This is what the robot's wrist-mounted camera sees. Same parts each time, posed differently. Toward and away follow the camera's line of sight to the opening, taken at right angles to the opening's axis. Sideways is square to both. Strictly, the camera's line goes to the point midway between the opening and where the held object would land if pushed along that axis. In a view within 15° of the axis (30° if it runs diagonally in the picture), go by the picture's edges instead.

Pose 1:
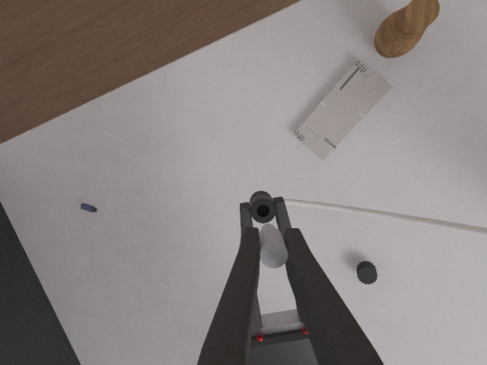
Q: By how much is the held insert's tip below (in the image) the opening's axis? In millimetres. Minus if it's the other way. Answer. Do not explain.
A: -0.2
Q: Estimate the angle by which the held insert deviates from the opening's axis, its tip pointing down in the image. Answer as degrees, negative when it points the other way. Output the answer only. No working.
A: 0
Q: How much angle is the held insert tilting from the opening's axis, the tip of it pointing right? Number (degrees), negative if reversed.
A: 0
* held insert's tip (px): [268, 230]
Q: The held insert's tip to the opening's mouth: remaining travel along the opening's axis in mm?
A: Can't tell exactly when looking along the axis: about 30 to 53 mm. A side view would help.

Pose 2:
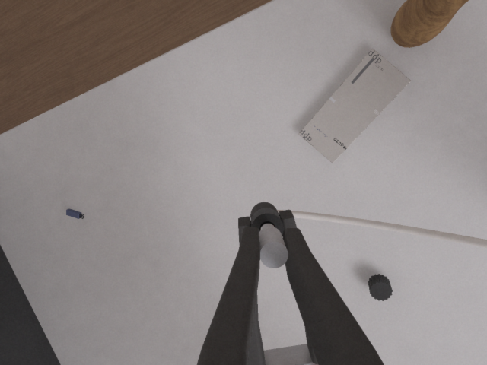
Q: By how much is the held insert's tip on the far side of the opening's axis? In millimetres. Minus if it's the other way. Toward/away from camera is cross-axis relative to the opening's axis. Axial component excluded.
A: 0.0
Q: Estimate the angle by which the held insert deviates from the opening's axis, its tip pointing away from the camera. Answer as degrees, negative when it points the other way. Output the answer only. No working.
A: 0
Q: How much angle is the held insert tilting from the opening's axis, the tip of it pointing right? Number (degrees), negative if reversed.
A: 0
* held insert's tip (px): [267, 230]
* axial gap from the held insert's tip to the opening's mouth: 3.2 mm

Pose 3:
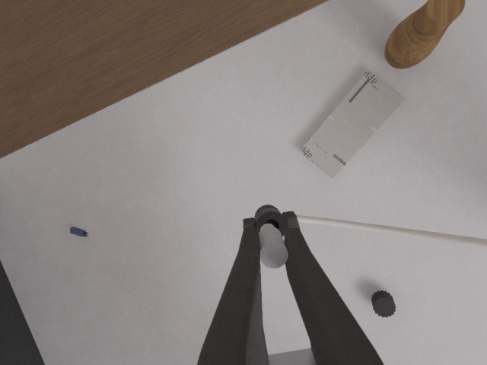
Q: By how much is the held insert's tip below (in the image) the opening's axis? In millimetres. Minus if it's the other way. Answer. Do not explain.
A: +0.2
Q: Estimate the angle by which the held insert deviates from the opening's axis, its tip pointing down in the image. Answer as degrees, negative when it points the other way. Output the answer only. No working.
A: -5
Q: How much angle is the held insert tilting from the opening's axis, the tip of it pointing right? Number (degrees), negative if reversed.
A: 0
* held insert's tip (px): [267, 230]
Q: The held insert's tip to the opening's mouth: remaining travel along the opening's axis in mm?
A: Can't tell exactly when looking along the axis: about 0 to 15 mm. A side view would help.

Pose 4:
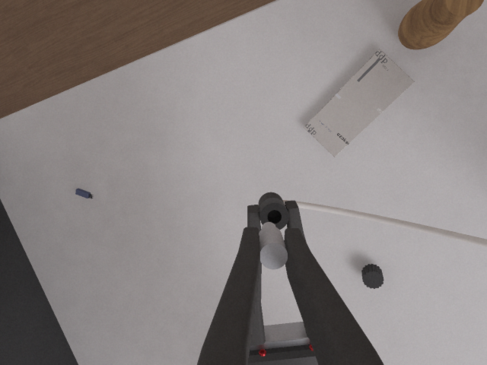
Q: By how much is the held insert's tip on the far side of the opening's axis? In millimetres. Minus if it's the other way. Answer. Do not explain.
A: -1.4
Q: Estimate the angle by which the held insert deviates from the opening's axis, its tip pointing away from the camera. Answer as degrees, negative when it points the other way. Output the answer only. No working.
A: 0
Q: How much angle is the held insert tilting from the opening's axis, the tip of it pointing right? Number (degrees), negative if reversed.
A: +1
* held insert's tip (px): [268, 229]
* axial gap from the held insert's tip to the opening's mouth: 23.6 mm

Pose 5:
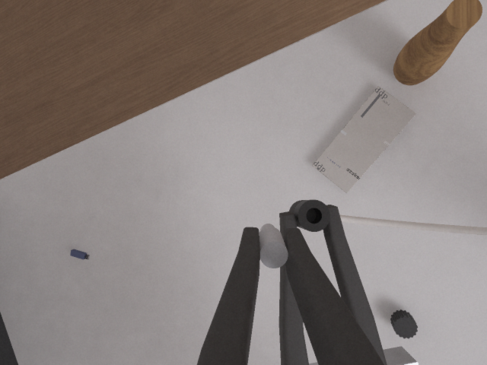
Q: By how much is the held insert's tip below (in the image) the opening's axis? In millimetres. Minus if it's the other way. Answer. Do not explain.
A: +7.6
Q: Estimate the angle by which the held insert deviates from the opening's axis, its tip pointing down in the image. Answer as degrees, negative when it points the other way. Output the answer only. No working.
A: -11
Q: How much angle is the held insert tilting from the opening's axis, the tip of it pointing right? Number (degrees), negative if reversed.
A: +2
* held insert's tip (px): [267, 230]
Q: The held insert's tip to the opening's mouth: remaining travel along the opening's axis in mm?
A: Can't tell exactly when looking along the axis: about 0 to 6 mm. A side view would help.

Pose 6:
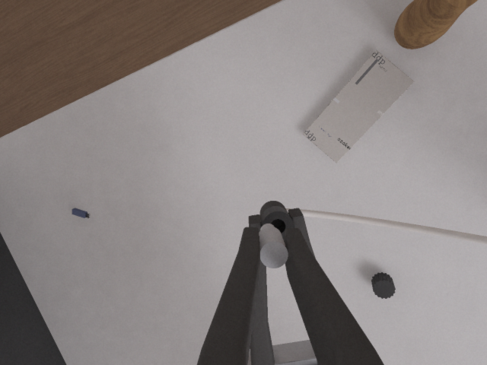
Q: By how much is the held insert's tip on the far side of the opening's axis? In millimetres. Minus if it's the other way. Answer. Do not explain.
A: -2.0
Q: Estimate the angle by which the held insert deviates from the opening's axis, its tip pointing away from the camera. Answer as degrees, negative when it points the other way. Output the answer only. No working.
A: 0
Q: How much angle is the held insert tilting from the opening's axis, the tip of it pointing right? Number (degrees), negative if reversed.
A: 0
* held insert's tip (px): [267, 230]
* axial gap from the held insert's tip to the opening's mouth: 8.7 mm

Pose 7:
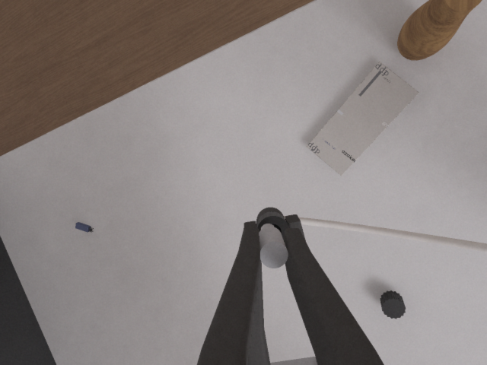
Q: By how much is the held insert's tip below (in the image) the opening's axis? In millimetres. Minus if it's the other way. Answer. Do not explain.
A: -0.8
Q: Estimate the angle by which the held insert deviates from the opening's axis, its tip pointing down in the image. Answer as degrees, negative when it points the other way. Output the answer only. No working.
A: -4
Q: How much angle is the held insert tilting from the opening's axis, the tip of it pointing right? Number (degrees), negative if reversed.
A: -2
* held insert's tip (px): [267, 230]
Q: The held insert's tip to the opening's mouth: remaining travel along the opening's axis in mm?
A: Can't tell exactly when looking along the axis: about 0 to 4 mm. A side view would help.

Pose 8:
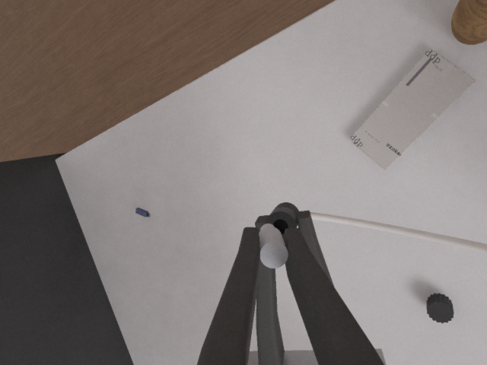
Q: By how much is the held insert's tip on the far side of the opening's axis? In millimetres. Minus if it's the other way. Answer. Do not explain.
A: +2.6
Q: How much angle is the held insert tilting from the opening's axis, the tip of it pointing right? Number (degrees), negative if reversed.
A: -12
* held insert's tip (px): [267, 230]
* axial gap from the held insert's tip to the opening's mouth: 9.5 mm
